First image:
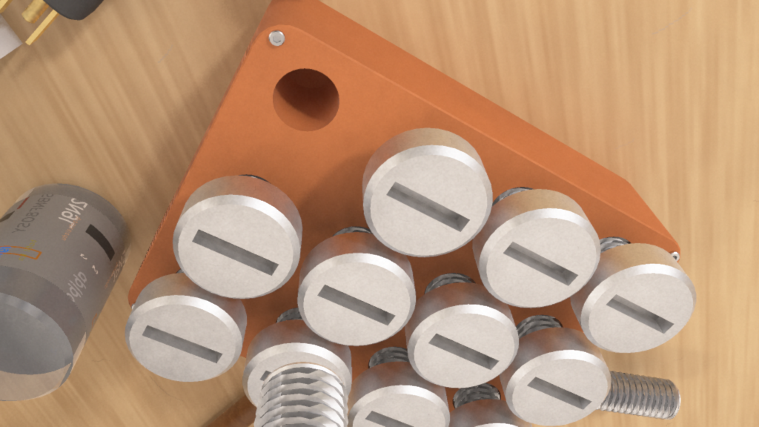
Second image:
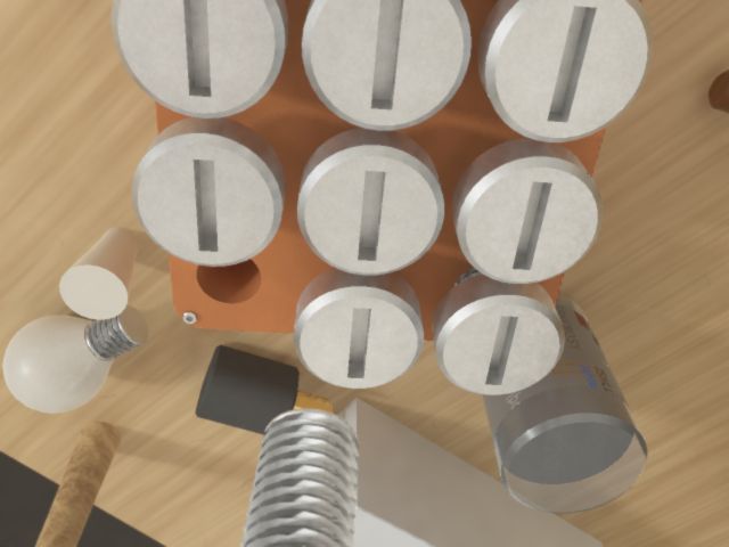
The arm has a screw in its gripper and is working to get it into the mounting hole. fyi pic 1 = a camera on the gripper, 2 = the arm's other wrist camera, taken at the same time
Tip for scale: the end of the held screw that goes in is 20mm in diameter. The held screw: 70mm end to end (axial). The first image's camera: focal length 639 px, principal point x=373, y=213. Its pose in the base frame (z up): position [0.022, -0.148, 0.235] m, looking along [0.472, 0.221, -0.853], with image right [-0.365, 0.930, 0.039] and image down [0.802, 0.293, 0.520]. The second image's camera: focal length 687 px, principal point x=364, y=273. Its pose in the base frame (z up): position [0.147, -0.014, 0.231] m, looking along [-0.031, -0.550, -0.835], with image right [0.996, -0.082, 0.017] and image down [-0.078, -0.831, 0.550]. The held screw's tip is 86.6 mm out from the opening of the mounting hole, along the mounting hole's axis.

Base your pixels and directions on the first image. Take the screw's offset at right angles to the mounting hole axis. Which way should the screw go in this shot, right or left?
It should go left.

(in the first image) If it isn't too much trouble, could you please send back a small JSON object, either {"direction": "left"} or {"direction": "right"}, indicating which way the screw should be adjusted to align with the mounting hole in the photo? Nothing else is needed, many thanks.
{"direction": "left"}

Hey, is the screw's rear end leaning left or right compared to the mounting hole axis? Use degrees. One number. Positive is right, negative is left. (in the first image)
0

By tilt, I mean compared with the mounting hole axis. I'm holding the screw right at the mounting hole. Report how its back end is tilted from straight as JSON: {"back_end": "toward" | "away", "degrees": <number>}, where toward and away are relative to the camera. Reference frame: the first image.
{"back_end": "toward", "degrees": 3}

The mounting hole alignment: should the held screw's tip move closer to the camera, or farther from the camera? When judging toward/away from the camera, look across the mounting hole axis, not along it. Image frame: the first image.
closer

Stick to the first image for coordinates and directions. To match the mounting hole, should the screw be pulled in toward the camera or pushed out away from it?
Pulled in

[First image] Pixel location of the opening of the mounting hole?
x=306, y=100

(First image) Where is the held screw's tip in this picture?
x=303, y=393

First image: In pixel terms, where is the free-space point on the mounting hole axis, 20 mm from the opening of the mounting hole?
x=302, y=126

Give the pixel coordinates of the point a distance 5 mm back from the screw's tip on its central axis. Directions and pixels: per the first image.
x=302, y=409

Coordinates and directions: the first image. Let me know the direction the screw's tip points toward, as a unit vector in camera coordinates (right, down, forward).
[-0.04, -0.47, 0.88]

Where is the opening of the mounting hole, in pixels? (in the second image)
x=228, y=277

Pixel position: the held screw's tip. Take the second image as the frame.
x=311, y=439

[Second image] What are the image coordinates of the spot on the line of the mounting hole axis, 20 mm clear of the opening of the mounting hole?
x=218, y=314

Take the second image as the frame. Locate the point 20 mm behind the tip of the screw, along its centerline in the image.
x=300, y=525

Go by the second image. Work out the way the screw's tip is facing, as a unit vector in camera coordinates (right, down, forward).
[0.04, -0.57, 0.82]

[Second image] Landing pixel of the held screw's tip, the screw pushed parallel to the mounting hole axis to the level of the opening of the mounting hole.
x=324, y=229

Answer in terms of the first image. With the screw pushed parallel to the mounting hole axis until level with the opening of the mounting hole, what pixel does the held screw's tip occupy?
x=317, y=200

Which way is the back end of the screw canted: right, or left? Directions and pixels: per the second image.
It's canted left.

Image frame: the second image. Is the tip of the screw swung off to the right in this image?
Yes.

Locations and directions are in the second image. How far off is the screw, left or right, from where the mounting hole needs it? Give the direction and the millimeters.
27 mm right
